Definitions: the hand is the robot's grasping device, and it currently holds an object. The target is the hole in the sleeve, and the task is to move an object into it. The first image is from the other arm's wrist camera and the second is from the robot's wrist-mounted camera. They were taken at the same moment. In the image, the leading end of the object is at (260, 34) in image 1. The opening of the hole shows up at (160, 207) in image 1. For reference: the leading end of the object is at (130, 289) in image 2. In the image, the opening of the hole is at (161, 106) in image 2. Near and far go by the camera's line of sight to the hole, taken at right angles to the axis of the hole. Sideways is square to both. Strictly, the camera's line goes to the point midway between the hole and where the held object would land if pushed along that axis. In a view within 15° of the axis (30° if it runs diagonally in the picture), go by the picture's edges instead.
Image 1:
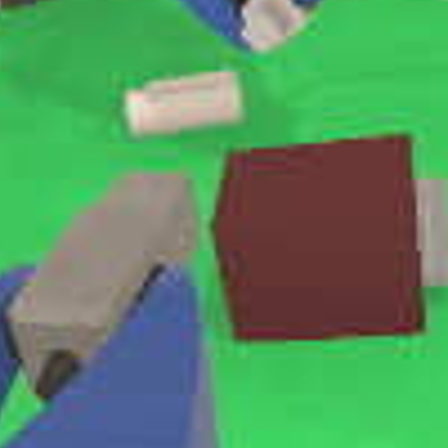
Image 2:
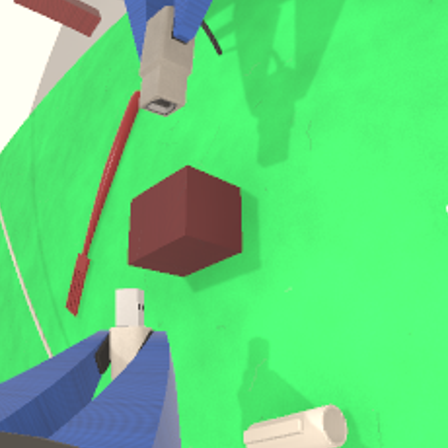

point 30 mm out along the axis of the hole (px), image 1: (208, 134)
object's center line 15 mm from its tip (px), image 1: (275, 14)
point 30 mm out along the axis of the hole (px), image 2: (156, 182)
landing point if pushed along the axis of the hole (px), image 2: (141, 103)
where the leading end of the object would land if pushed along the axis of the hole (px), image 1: (168, 164)

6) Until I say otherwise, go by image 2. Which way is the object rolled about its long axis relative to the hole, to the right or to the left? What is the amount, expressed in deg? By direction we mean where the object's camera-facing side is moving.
right, 38 degrees

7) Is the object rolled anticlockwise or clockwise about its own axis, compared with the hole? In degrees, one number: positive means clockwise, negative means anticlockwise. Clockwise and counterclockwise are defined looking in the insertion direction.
38

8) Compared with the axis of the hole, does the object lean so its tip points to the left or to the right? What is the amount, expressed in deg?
0 degrees

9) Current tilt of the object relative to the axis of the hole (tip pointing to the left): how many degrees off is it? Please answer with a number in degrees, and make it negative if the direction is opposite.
0

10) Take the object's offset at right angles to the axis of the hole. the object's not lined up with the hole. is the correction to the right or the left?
to the right

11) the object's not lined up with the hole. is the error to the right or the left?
to the left

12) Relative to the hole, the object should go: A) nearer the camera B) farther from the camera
B

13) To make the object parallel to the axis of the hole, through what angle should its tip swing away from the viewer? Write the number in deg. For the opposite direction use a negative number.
0

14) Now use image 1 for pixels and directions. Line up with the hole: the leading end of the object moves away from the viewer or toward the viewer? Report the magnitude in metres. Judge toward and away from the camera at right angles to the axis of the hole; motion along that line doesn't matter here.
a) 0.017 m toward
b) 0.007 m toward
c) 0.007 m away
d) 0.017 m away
c
